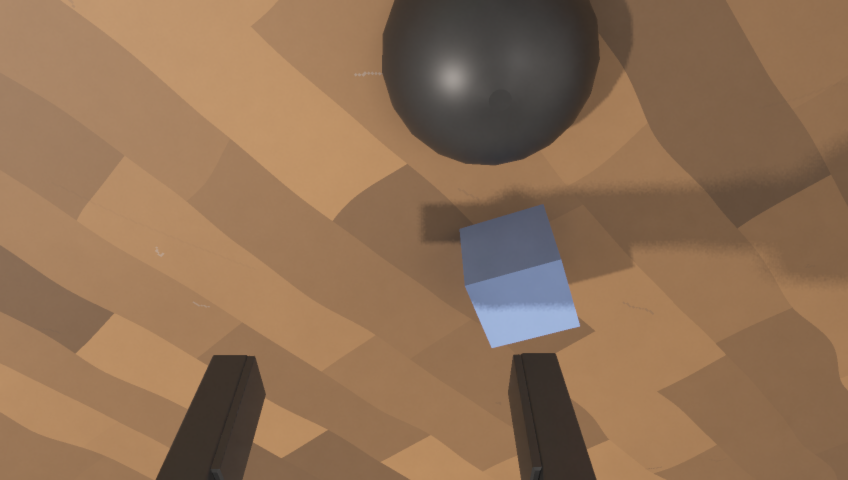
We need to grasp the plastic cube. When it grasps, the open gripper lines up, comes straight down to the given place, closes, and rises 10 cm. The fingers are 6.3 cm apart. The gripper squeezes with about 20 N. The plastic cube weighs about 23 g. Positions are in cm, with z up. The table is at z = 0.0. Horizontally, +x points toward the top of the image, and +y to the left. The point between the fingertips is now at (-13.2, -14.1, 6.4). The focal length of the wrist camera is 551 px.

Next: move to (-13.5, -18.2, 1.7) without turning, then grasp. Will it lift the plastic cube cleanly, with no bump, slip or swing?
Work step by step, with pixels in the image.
Open fingertips: (421, 267) and (615, 266)
Their height above the table: 1.7 cm
Way in: clear.
The fingers overlap it by 1.2 cm from their tips.
Width at the pads: 3.4 cm
Once gripped, the pads press on it about 10° from head-on.
Weight: about 23 g
Center of mass: (517, 275), 0.7 cm horizontally from the middle of where it's gripped
The pads can hold that.
Answer: Yes
